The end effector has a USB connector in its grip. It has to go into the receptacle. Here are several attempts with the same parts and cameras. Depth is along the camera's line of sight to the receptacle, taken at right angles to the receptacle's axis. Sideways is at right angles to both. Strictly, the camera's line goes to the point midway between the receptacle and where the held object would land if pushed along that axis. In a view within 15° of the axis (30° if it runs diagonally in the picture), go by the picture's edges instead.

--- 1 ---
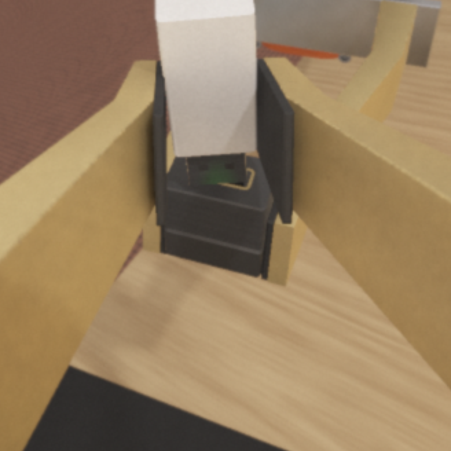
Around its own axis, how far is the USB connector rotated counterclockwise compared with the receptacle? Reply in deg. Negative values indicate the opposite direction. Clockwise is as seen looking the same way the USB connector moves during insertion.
19
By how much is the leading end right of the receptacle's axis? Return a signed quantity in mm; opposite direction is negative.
-0.8
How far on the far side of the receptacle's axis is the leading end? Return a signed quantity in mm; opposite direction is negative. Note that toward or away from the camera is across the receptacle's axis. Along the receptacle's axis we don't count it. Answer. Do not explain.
-4.1
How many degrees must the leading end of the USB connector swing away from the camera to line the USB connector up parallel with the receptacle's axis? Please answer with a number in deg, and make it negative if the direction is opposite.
-6
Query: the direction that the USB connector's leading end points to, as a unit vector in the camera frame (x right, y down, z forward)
[0.11, 0.72, 0.68]

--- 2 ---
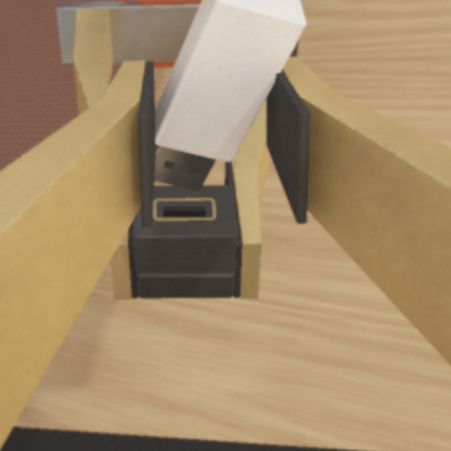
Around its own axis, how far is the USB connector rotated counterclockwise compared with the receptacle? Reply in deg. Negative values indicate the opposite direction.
0
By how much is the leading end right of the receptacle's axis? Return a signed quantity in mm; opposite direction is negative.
-2.5
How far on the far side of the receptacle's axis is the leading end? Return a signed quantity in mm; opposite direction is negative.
-3.4
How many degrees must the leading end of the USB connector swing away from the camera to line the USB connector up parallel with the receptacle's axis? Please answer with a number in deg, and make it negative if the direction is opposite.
0
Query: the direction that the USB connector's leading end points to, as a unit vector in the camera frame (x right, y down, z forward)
[-0.30, 0.74, 0.60]

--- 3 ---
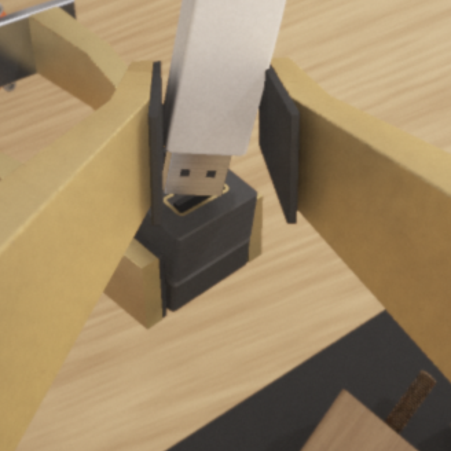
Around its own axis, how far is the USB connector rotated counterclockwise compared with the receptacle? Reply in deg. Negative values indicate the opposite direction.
-32
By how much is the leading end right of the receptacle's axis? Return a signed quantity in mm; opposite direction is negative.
-1.1
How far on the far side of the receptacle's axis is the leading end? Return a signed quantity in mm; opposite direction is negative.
-2.0
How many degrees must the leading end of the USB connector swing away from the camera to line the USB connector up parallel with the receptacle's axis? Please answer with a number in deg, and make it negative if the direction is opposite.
6
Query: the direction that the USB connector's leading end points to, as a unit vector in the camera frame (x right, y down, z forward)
[-0.14, 0.86, 0.50]

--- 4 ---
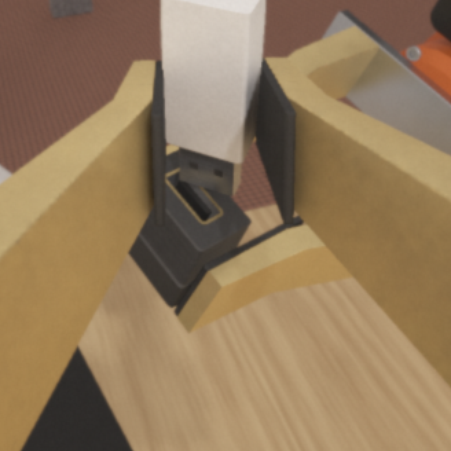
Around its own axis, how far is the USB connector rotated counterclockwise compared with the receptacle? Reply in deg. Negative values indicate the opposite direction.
27
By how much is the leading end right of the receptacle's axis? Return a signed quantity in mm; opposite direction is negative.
1.9
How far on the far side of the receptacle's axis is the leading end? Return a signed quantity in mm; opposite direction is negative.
3.3
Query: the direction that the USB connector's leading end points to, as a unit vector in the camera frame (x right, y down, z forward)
[0.04, 0.78, 0.62]

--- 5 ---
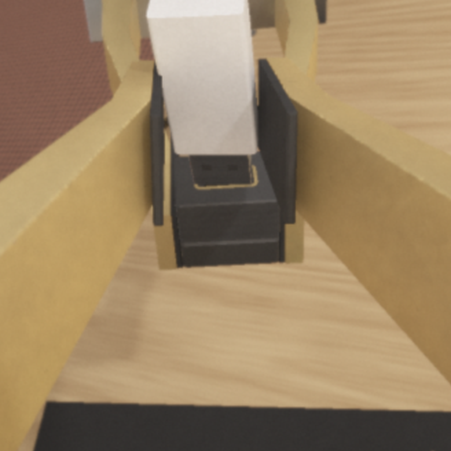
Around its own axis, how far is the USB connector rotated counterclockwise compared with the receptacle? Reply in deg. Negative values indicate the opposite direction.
-8
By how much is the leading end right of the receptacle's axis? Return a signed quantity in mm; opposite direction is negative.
-0.4
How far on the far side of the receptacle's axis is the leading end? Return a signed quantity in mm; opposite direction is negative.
-6.7
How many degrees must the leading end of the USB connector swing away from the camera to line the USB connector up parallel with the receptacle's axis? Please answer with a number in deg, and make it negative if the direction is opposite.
-2
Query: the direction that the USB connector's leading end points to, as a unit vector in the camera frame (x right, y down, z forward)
[0.17, 0.73, 0.66]

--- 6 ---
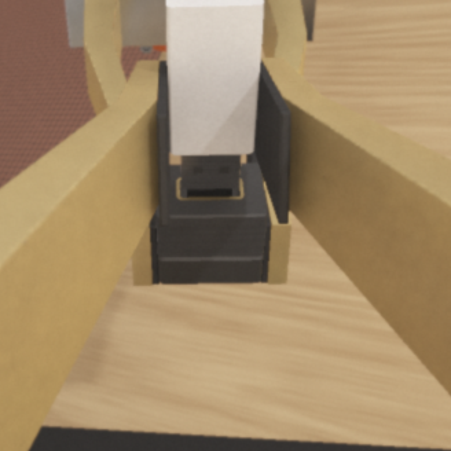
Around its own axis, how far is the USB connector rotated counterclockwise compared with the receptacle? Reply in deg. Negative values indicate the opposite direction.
0
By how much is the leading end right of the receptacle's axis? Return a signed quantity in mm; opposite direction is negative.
0.0
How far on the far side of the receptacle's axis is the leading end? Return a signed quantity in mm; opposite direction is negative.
0.0
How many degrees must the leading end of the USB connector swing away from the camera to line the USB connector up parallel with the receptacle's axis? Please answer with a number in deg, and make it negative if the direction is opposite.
0
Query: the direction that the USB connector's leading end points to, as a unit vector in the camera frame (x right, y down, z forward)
[0.04, 0.78, 0.62]

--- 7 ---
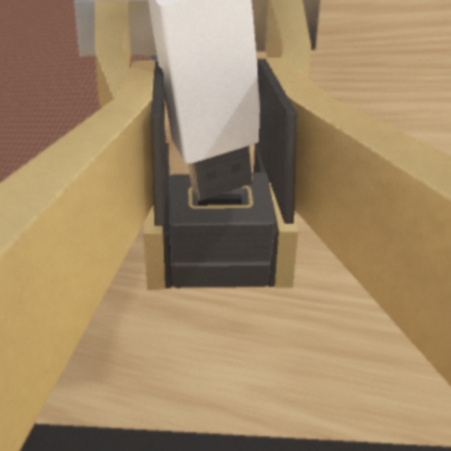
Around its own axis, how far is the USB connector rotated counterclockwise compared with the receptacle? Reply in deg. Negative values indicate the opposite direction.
17
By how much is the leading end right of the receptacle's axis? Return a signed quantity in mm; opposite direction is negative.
0.4
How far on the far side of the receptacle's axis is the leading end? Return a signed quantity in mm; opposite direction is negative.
-5.9
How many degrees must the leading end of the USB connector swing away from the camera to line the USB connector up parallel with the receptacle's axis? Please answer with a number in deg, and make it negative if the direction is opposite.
5
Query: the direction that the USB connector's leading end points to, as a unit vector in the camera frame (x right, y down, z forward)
[0.15, 0.83, 0.53]

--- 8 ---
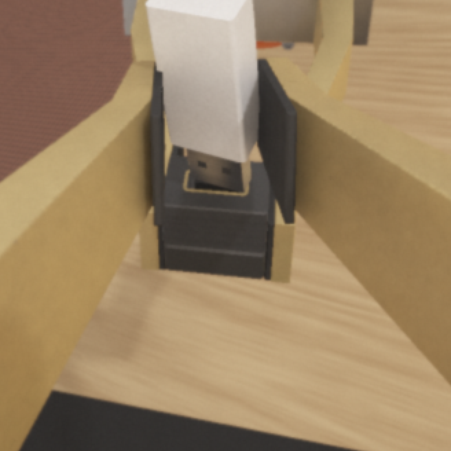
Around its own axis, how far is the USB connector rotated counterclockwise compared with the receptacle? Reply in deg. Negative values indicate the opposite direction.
-18
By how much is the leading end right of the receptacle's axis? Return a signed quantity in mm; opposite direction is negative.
0.9
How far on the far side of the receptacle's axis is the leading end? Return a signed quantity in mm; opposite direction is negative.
-2.9
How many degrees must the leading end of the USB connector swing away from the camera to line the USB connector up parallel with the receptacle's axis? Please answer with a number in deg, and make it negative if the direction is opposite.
-2
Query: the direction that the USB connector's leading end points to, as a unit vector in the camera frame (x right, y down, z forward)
[0.15, 0.75, 0.65]
